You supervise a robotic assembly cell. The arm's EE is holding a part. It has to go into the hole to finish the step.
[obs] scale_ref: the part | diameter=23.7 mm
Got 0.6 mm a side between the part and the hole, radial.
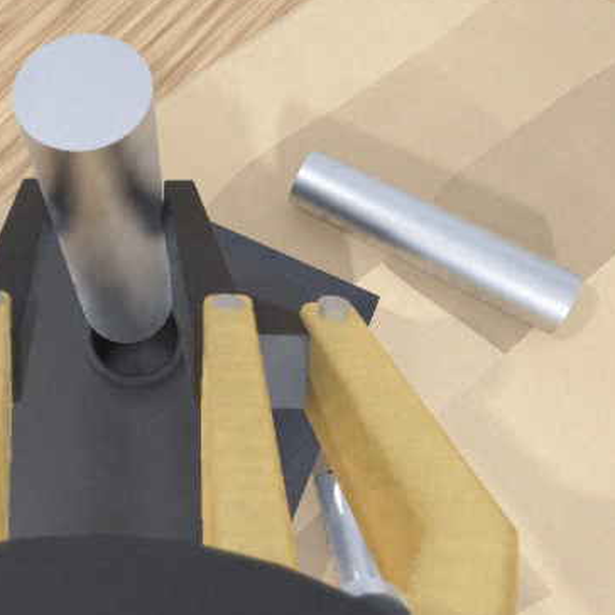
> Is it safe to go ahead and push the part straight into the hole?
Yes. It's lined up and straight, so slide it straight in.
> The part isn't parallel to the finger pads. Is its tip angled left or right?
Right
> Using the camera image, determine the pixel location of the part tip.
[126, 298]
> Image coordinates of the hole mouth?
[133, 330]
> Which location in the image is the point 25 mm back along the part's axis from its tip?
[118, 260]
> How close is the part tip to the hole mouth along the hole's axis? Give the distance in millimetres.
25.4 mm
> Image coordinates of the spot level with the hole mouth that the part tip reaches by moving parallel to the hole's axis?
[133, 329]
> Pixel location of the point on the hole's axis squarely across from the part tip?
[127, 299]
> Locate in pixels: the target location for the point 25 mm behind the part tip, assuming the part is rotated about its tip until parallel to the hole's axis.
[119, 260]
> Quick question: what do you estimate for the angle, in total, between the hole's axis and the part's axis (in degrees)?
0.4°
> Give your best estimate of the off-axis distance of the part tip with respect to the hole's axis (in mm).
0.4 mm
